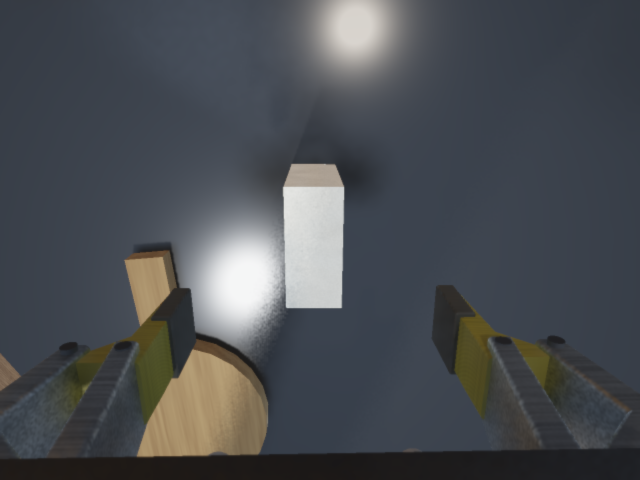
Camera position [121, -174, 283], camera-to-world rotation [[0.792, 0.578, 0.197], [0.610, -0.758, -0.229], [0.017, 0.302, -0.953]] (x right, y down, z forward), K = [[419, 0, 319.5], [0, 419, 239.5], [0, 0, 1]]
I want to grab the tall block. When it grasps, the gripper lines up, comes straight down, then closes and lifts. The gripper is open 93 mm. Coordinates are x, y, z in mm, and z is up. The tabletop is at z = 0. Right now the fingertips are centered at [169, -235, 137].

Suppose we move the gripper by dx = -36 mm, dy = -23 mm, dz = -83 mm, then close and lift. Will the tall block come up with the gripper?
No.

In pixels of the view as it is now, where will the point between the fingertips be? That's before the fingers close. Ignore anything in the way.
[239, 241]
